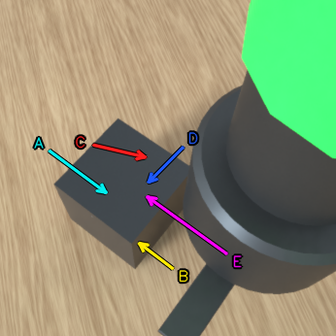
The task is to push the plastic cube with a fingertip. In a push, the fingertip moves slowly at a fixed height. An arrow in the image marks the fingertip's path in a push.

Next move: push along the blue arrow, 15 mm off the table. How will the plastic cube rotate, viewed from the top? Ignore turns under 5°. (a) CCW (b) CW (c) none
c
